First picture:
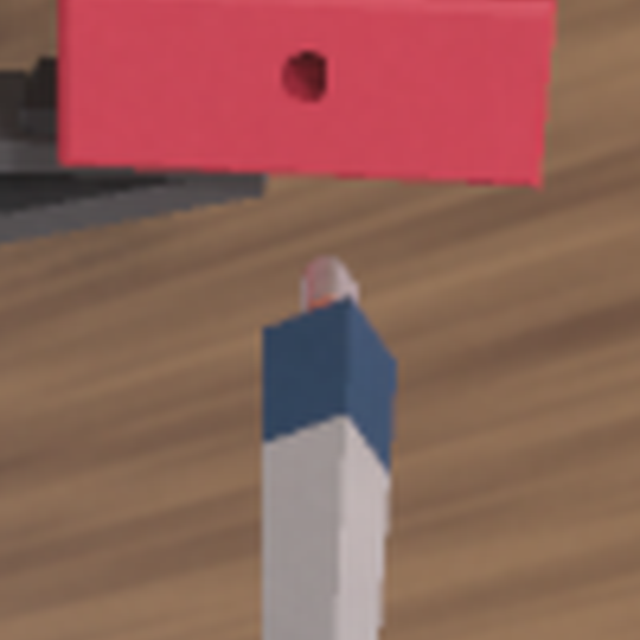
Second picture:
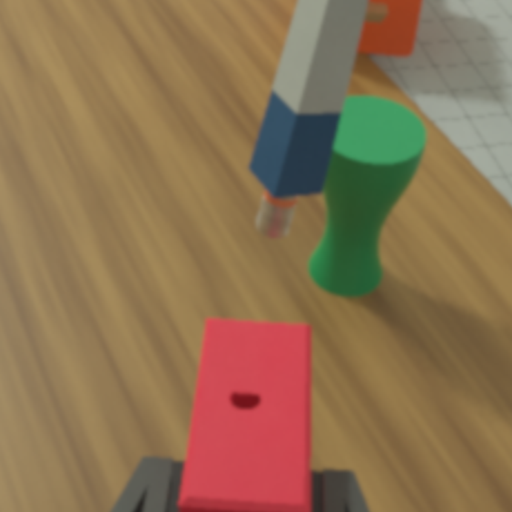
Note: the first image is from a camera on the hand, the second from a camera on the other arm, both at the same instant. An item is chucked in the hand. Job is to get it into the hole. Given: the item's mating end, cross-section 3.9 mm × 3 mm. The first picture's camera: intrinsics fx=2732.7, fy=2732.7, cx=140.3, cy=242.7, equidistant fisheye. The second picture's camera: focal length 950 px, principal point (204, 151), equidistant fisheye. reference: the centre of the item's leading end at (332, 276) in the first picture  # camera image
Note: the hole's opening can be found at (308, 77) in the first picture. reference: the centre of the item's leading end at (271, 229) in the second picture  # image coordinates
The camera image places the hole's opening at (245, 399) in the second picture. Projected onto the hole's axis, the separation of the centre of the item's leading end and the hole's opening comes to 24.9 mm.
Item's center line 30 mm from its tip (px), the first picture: (319, 622)
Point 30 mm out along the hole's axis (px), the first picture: (295, 292)
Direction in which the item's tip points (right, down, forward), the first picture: [0.07, -0.64, 0.76]
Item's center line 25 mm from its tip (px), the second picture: (324, 32)
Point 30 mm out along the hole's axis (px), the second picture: (257, 201)
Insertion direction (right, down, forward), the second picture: [-0.02, 0.88, 0.47]
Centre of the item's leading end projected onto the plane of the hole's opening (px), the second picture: (259, 388)
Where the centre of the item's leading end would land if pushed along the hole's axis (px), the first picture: (339, 100)

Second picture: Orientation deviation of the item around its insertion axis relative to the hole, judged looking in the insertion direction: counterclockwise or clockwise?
counterclockwise

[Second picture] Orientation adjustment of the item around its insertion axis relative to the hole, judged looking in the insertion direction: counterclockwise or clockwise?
clockwise

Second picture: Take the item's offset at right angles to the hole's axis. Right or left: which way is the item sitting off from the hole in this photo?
right

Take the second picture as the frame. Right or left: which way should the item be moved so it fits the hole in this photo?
left

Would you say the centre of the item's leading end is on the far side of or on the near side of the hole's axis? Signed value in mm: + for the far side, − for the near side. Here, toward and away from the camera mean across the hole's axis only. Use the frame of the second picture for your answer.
2.3

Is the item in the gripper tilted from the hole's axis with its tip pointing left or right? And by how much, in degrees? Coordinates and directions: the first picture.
0°
